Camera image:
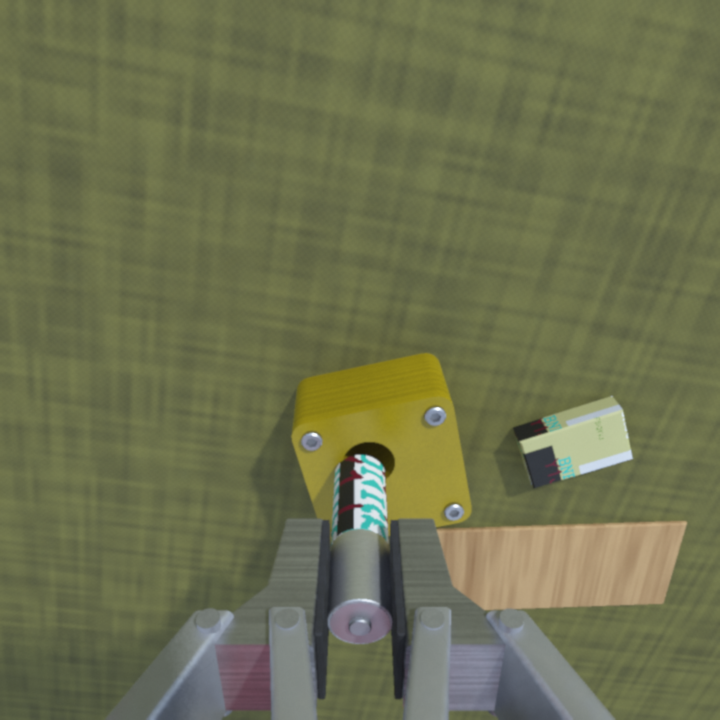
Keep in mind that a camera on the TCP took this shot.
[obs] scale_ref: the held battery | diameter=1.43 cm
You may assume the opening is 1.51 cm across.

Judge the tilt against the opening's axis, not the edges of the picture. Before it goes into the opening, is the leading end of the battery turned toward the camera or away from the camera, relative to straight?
toward
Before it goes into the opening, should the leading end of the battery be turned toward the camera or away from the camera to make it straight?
away
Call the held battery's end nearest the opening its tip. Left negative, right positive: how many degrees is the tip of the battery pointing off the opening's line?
2°
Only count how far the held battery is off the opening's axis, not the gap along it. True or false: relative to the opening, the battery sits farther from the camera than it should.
True
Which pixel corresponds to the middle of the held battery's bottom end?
[360, 474]
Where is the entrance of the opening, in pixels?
[368, 463]
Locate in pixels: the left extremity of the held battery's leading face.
[335, 475]
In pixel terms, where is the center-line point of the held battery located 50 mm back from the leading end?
[360, 623]
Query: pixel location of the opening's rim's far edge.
[370, 484]
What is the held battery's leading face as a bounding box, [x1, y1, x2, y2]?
[335, 454, 384, 493]
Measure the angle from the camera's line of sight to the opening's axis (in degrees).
37 degrees
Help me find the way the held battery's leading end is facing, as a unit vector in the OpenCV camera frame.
[0.00, -0.48, 0.88]
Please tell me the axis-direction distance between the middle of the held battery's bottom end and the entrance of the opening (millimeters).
1.7 mm
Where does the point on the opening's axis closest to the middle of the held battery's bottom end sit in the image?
[369, 467]
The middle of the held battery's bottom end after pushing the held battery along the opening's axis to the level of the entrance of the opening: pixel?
[359, 470]
